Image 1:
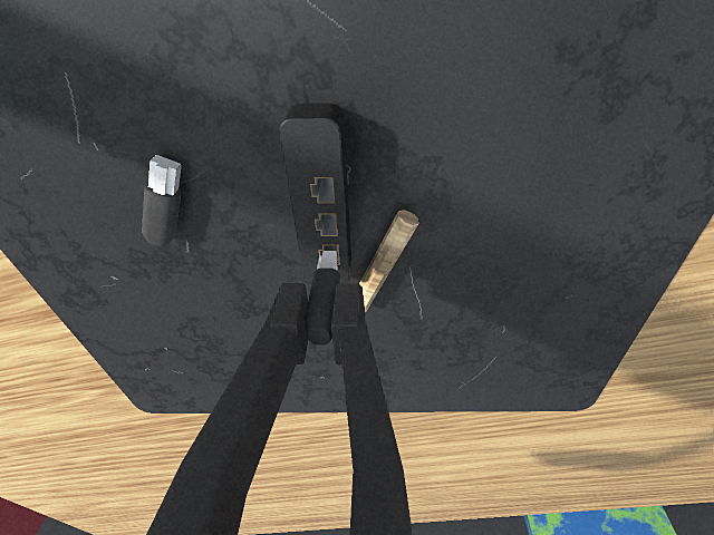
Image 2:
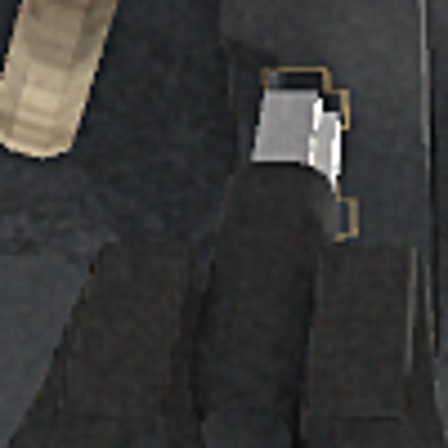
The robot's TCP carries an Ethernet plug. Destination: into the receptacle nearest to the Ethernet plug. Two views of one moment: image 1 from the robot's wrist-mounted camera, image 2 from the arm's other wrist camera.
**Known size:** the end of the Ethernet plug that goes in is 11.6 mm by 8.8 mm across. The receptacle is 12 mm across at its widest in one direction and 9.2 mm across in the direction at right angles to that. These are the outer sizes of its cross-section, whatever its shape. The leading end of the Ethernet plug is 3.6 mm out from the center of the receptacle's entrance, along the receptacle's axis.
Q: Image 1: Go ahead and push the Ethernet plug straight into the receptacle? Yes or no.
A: Yes. It's lined up and straight, so slide it straight in.
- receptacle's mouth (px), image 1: [331, 254]
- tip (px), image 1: [330, 259]
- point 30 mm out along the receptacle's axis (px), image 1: [325, 296]
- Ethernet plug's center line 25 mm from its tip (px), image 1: [325, 294]
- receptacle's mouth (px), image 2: [298, 109]
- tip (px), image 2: [295, 126]
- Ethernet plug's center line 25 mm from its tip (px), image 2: [274, 267]
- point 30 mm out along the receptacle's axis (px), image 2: [273, 276]
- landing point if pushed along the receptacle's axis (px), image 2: [298, 108]
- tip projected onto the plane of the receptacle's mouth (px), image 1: [331, 255]

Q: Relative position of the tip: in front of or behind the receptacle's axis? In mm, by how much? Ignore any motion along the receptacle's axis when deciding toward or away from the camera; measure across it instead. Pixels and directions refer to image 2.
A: 0.0 mm
